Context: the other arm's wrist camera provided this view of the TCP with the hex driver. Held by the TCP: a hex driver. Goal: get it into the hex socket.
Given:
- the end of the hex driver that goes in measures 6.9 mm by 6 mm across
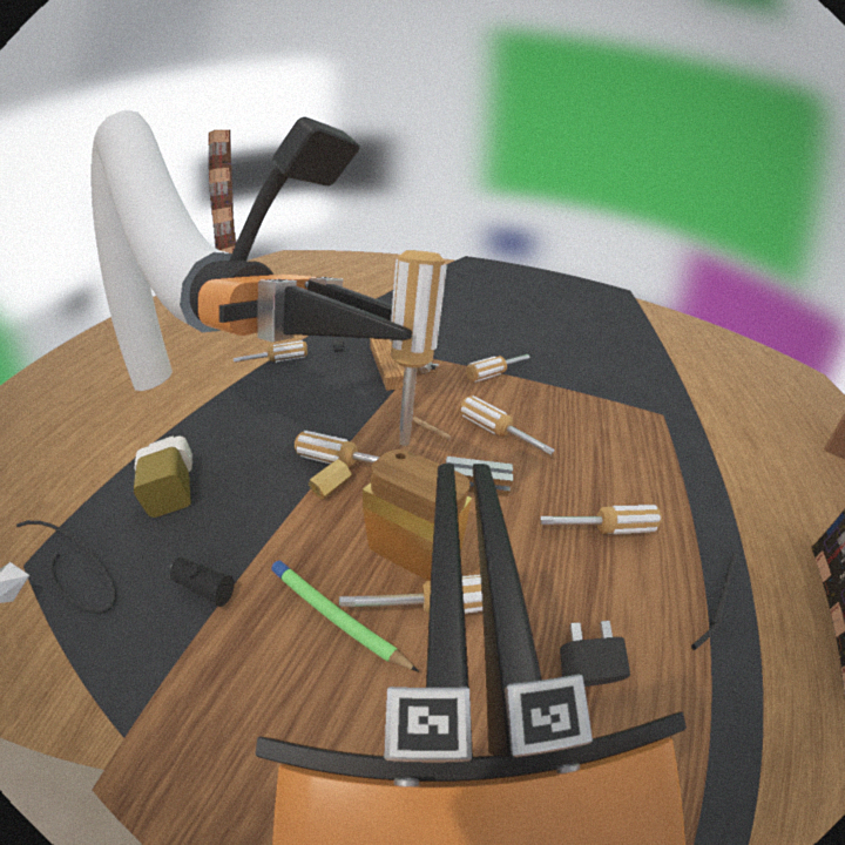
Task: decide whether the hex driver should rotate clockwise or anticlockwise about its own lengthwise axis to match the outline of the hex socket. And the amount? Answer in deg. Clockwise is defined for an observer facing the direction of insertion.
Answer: Hard to tell from this view: probably between 27° clockwise and 17° anticlockwise. I'd look again from closer, or from another side.

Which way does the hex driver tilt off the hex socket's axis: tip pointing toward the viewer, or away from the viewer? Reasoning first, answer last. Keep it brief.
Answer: Tip at (404, 443)
50 mm back along its center line: (410, 367)
If it were straight, that would be at (412, 365)
The difference has a component of 1.7 px toward the viewer
At about 0.62 px/mm, that's 1.7 / 0.62 = 2.7 mm
Its tail end leans asin(2.7 / 50) = 3° that way, so its tip points away from the viewer
Final answer: away

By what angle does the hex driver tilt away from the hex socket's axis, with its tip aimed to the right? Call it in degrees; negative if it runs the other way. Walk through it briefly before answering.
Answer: Tip at (404, 443)
50 mm back along its center line: (410, 367)
If it were straight, that would be at (412, 365)
The difference has a component of 1.6 px to the left
At about 1.85 px/mm, that's 1.6 / 1.85 = 0.9 mm
Its tail end leans asin(0.9 / 50) = 1° that way, so its tip points to the right
Final answer: 1
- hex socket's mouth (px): (400, 456)
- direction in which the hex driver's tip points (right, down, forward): [-0.11, 0.85, 0.52]
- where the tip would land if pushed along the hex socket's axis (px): (403, 457)
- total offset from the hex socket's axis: 1.8 mm
